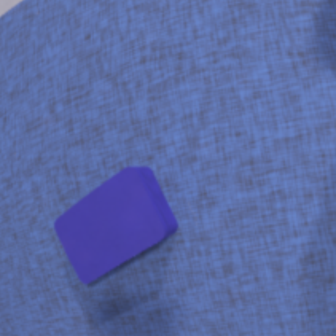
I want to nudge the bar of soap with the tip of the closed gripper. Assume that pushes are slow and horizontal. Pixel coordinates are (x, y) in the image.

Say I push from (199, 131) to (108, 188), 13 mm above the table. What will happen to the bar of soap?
It slides, and turns counterclockwise by about 25° (seen from above).
